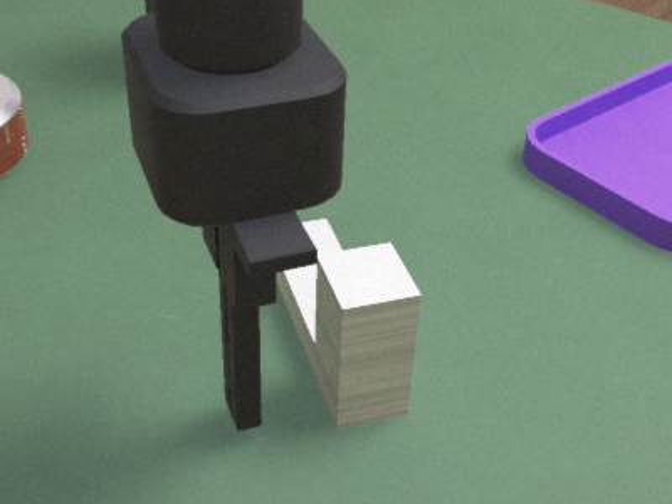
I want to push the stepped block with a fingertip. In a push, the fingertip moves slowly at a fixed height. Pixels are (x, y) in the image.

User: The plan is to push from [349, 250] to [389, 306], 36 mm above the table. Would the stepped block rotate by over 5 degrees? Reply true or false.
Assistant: true
